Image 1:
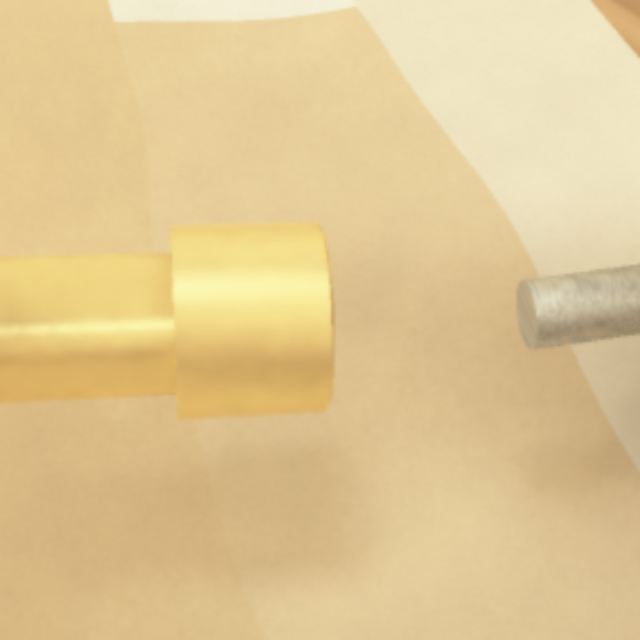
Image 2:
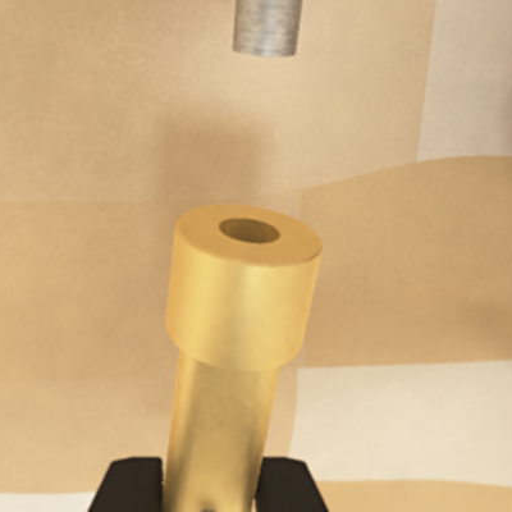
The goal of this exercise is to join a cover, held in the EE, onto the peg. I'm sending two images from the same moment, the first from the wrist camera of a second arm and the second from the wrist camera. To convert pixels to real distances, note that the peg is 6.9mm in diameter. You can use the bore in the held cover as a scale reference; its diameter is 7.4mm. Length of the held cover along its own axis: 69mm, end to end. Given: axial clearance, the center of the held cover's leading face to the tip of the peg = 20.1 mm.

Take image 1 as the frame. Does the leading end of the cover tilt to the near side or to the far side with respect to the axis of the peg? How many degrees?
1 deg to the far side

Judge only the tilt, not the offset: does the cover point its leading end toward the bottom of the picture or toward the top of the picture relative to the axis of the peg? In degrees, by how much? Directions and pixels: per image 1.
6 deg down

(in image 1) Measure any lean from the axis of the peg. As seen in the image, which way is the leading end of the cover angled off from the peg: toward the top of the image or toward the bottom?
bottom

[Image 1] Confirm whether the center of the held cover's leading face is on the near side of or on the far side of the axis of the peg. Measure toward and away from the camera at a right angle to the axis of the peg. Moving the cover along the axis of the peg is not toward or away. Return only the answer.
Near side

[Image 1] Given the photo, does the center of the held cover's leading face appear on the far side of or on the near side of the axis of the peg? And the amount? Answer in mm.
2 mm to the near side

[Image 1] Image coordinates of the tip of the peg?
x=526, y=315

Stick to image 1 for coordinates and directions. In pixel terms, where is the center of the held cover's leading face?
x=322, y=317

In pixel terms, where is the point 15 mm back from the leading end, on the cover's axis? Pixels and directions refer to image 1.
x=156, y=323

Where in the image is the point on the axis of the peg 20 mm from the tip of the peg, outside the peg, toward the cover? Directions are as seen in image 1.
x=324, y=343

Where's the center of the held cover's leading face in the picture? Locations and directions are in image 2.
x=249, y=230

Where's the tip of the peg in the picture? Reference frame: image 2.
x=264, y=51

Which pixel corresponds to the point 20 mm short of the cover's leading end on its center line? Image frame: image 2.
x=227, y=367

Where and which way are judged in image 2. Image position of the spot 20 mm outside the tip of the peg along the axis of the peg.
x=247, y=216

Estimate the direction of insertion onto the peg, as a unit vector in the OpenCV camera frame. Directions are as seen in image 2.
[0.06, -0.91, -0.42]

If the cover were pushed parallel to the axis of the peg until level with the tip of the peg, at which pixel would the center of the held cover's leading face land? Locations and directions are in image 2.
x=266, y=56

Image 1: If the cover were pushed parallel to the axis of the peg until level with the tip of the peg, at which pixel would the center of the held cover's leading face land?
x=529, y=288
